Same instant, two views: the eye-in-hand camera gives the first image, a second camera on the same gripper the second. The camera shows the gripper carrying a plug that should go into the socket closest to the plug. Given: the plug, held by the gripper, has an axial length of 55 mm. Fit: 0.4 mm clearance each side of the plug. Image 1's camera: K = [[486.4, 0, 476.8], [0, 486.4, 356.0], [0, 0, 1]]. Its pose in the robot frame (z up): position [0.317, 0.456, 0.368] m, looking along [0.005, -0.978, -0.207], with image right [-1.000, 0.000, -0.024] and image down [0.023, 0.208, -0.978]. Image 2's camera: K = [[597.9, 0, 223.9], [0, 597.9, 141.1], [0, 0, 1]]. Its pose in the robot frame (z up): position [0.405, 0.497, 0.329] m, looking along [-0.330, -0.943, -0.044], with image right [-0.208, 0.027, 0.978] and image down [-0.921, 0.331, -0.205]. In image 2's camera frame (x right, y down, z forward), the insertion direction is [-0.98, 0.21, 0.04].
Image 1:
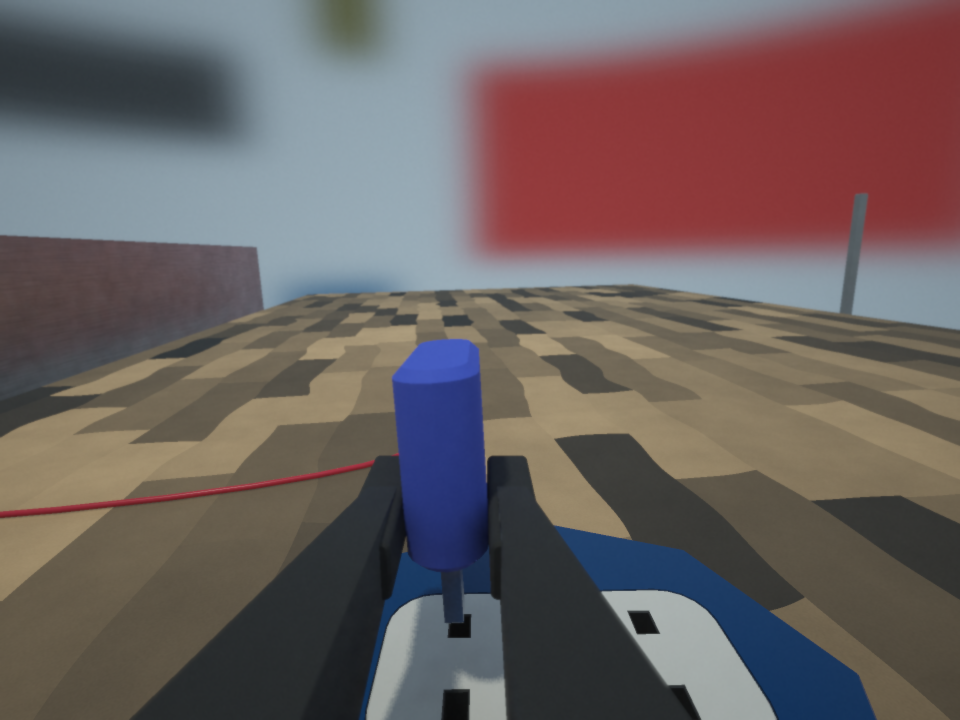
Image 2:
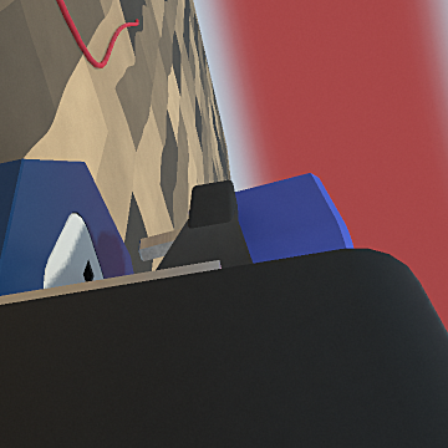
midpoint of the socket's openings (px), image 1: [458, 661]
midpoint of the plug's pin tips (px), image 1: [457, 582]
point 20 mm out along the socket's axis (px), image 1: [455, 584]
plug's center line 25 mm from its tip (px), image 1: [450, 483]
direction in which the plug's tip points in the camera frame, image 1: [0.06, 0.98, 0.17]
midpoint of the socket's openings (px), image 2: [80, 297]
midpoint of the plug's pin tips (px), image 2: [137, 270]
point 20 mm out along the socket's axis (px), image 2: [155, 283]
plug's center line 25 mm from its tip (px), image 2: [226, 247]
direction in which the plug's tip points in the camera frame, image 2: [-0.97, 0.25, 0.02]
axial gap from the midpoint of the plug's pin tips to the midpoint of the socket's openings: 14.4 mm
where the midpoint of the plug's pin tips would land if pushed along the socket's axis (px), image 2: [86, 280]
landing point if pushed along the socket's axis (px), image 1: [459, 634]
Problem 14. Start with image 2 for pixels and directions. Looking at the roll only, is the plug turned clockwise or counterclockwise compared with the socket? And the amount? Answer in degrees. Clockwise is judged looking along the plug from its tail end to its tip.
0.0 degrees
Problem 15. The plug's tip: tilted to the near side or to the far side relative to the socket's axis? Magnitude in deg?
1.0 degrees to the near side
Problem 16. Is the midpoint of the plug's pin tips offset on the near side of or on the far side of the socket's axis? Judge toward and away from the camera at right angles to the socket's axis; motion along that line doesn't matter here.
far side
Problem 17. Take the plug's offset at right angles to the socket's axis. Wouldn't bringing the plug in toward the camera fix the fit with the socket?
Yes
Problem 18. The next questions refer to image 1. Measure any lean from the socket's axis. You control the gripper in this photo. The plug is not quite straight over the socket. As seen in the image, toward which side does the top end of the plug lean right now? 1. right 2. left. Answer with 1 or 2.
2
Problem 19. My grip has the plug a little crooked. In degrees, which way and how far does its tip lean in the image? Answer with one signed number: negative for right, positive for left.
-1.9°
